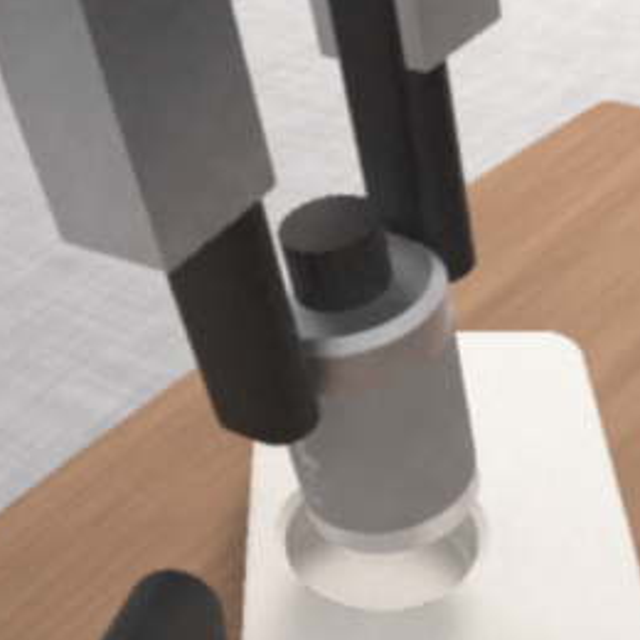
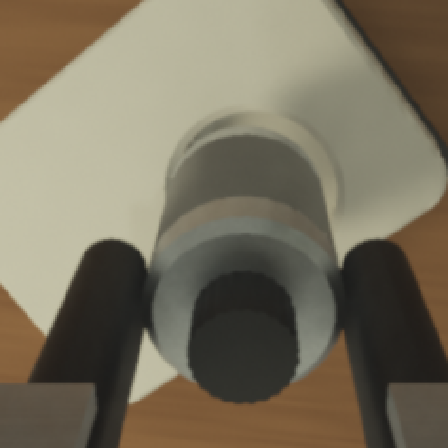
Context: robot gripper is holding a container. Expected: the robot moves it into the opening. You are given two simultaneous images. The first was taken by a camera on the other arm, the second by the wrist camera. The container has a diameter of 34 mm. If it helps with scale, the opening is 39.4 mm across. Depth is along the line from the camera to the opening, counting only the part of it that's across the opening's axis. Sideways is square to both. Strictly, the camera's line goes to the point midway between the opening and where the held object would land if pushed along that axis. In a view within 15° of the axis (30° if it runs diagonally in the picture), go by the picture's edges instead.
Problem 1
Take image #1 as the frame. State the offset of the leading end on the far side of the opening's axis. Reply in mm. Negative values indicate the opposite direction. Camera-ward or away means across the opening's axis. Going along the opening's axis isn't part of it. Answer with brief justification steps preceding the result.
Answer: Image #1: leading end at [394, 494], opening at [381, 530]
Image #2: leading end at [245, 195], opening at [253, 194]
Let g be the gap along the axis, d the offset away from image #1's camera, and s the offset to the right in image #1
s ≈ 2.5 mm
In image #1 it looks 6.9 mm out along the axis: 0.71 g + 0.7 d - 0.01 s = 6.9
In image #2 it looks 1.0 mm out along the axis: 0.3 g + 0.83 d - 0.46 s = 1.0
Solving: g = 11.2 mm, d = -1.5 mm
Final answer: -1.5
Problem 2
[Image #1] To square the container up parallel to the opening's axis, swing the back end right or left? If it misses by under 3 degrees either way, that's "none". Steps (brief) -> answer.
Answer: Leading end at [394, 494]
50 mm back along its center line: [343, 285]
If it were straight, that would be at [397, 274]
The difference has a component of 53.0 px left
At about 6.02 px/mm, that's 53.0 / 6.02 = 8.8 mm
Its back end leans asin(8.8 / 50) = 10° that way, so its leading end points right
Final answer: Right
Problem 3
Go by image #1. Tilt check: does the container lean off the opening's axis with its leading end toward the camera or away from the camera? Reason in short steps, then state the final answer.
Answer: If it were straight, the container would be seen about 47° from end-on
It's seen about 45° from end-on
Its back end leans 47 - 45 = 2° toward the camera, so its leading end points away from the camera
Final answer: Away
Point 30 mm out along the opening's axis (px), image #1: [381, 413]
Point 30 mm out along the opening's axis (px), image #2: [233, 235]
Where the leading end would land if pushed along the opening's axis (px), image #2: [252, 183]
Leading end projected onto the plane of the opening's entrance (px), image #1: [394, 535]
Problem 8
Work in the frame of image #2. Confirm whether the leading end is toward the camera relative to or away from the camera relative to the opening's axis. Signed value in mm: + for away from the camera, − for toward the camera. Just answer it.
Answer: -2.4
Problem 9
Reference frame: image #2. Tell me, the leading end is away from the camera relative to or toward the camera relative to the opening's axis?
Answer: Toward
